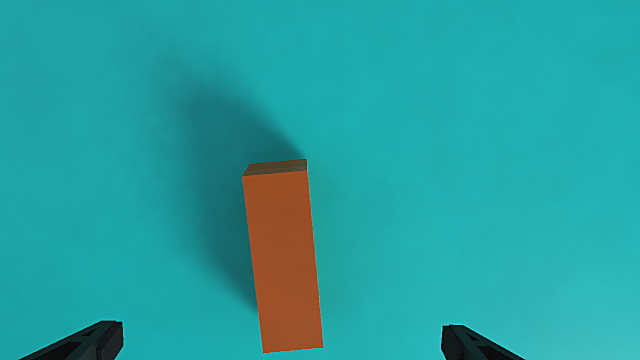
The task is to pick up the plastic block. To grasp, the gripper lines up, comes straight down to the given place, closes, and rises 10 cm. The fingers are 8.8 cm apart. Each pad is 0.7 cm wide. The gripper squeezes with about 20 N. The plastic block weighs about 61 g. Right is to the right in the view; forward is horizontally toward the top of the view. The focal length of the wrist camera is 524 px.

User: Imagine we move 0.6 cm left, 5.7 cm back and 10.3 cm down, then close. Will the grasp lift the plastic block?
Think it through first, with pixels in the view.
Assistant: Open fingertips: (190, 336) and (369, 338)
Their height above the table: 1.0 cm
Way in: clear.
The fingers overlap it by 2.0 cm from their tips.
They only catch its edge, so the first finger pushes it aside.
Answer: No

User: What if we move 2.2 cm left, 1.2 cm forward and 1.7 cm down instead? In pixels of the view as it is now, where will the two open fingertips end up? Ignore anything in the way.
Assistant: (66, 269) and (358, 274)

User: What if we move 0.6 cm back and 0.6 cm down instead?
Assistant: (131, 342) and (435, 345)

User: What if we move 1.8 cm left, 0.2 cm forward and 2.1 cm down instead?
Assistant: (86, 293) and (366, 297)

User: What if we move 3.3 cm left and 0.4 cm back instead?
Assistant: (1, 347) and (322, 351)

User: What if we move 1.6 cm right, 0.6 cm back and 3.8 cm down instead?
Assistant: (208, 293) and (457, 297)
